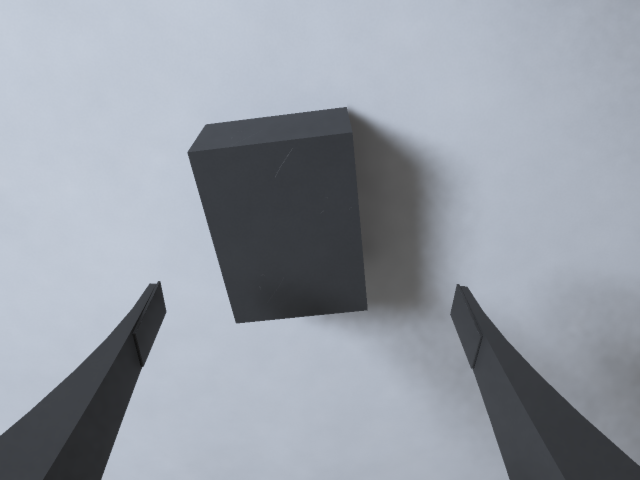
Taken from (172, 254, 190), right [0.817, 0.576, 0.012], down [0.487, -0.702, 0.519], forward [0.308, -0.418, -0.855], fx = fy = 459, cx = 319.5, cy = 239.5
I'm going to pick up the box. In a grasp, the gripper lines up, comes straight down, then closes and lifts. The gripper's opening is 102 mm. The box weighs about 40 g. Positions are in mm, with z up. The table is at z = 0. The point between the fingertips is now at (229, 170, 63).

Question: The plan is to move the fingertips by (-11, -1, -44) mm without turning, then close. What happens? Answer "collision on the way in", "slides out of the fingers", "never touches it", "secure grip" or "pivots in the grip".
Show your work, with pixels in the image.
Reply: Open fingertips: (167, 220) and (406, 223)
Their height above the table: 18 mm
Way in: clear.
The fingers overlap it by 14 mm from their tips.
Width at the pads: 61 mm
Once gripped, the pads press on it about 10° from head-on.
Weight: about 40 g
Center of mass: (288, 219), 0 mm horizontally from the middle of where it's gripped
The pads can hold that.
Answer: secure grip

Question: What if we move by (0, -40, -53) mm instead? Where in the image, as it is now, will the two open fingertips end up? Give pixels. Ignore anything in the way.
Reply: (158, 281) and (367, 283)

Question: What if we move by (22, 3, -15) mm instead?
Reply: (229, 292) and (488, 294)
